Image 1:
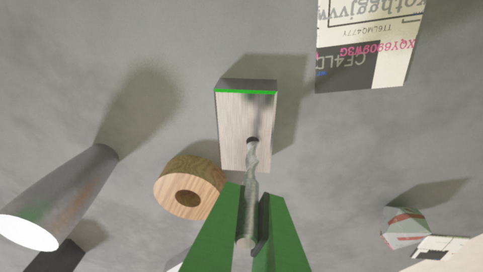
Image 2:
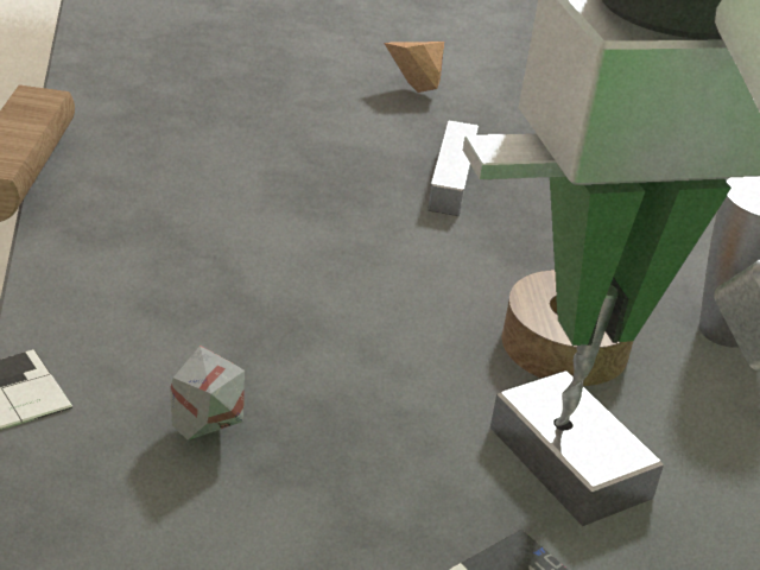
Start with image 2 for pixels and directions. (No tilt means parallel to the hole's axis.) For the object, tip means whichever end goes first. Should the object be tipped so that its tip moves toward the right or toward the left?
Its tip should move toward the right.
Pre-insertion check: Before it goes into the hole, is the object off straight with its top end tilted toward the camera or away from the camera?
Its top end is tilted 6° toward the camera.
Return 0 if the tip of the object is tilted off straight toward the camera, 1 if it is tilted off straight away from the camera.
1
